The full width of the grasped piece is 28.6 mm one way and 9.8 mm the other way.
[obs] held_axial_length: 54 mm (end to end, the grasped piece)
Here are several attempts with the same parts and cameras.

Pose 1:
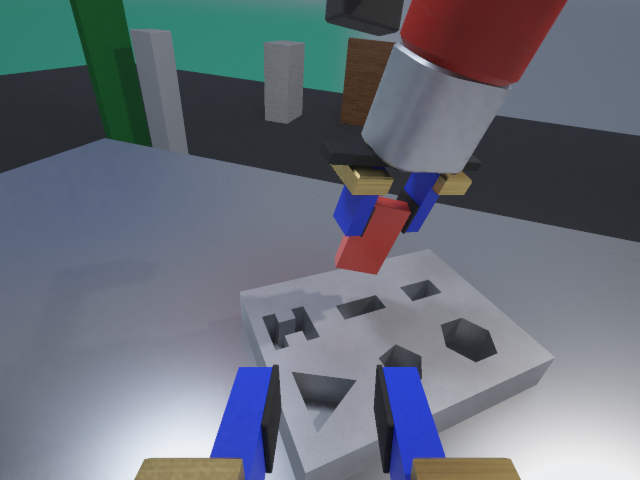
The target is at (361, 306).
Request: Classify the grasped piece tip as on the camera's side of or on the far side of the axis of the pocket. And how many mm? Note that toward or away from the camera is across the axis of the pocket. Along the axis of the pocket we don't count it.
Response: far side, 7.2 mm

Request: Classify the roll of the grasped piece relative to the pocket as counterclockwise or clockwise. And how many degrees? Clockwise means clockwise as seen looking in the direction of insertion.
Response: clockwise, 21°

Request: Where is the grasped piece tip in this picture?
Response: (355, 266)

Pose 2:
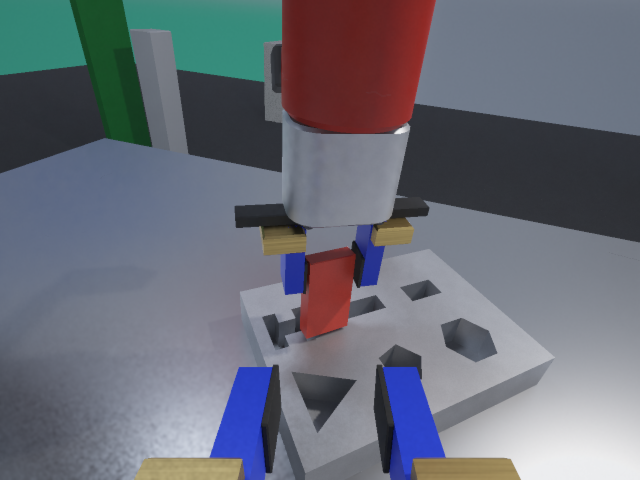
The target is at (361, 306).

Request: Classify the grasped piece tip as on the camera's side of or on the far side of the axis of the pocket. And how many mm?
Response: camera's side, 26.2 mm

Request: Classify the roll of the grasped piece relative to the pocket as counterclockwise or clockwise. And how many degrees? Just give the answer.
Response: counterclockwise, 2°

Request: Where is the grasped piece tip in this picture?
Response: (323, 327)

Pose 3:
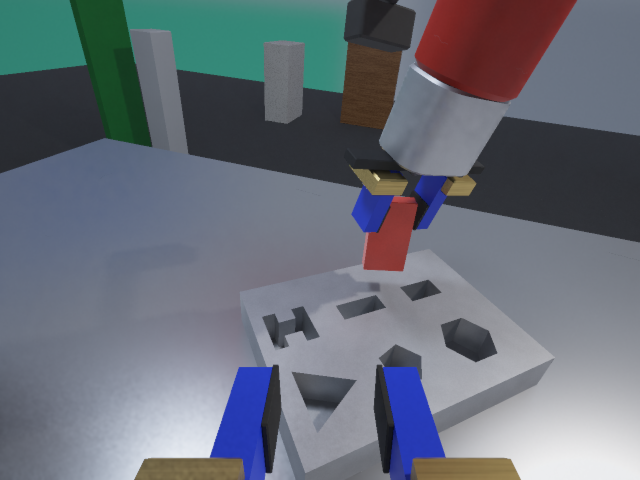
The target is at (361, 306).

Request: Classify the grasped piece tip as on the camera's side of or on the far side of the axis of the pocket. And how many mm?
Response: far side, 27.3 mm

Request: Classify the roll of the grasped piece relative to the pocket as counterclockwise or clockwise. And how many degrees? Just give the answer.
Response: clockwise, 25°

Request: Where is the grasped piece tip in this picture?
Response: (382, 267)

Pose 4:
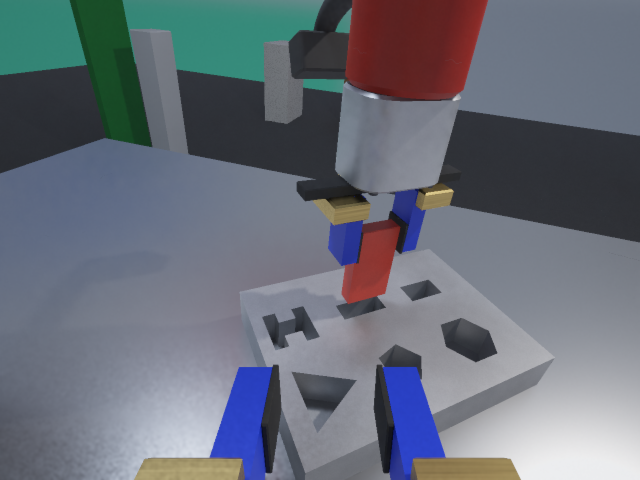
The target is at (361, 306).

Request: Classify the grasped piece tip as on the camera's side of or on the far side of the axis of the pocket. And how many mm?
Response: 0.0 mm

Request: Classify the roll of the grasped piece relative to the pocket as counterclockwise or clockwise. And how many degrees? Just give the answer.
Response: 0°

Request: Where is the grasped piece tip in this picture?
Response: (363, 294)

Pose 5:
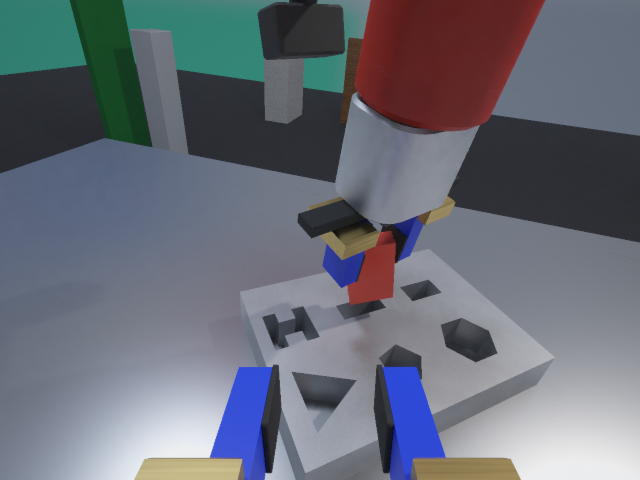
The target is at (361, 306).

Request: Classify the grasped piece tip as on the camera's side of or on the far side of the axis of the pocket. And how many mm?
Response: camera's side, 2.2 mm

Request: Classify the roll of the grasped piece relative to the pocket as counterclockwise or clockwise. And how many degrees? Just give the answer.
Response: clockwise, 17°

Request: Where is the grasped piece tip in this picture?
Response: (369, 295)

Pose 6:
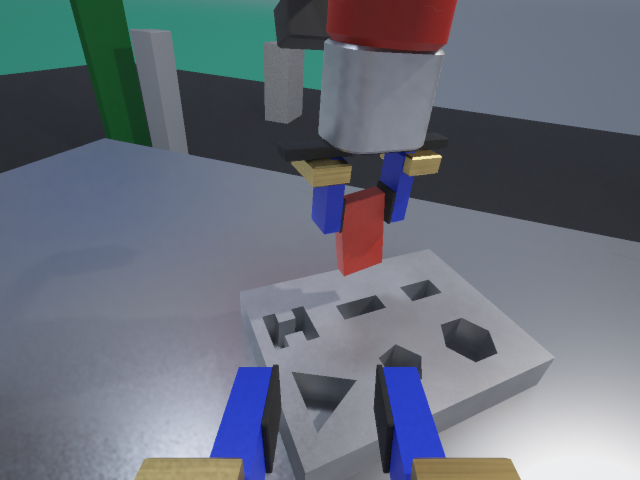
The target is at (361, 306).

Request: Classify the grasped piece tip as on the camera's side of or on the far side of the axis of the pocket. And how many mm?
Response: far side, 8.5 mm

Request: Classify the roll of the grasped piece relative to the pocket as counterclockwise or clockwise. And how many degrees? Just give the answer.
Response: 0°

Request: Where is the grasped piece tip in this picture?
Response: (359, 265)

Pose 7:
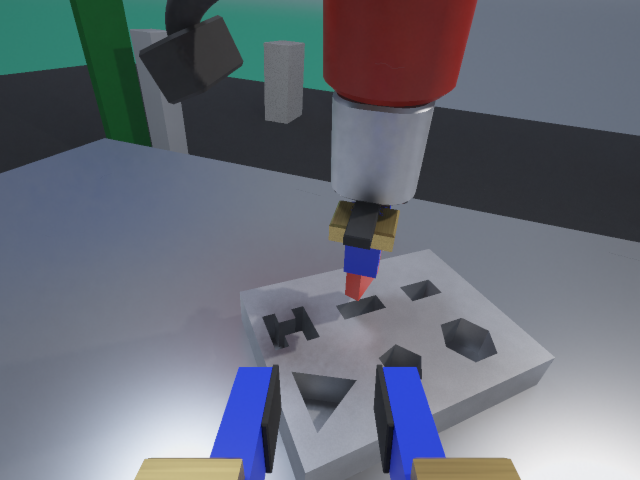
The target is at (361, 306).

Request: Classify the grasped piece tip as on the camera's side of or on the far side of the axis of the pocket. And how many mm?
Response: far side, 3.1 mm

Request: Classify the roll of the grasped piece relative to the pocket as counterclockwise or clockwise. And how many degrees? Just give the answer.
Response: counterclockwise, 33°

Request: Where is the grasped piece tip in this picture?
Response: (361, 283)

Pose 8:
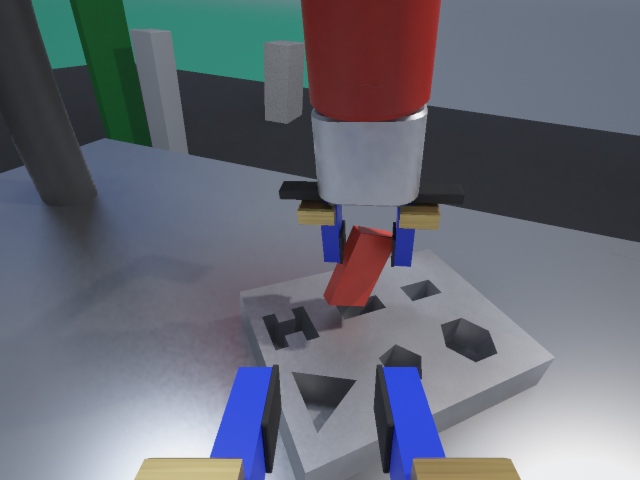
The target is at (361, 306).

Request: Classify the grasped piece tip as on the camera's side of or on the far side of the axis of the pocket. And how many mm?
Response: camera's side, 5.7 mm

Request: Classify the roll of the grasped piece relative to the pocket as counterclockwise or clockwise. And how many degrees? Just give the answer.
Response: clockwise, 2°

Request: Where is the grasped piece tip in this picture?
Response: (343, 301)
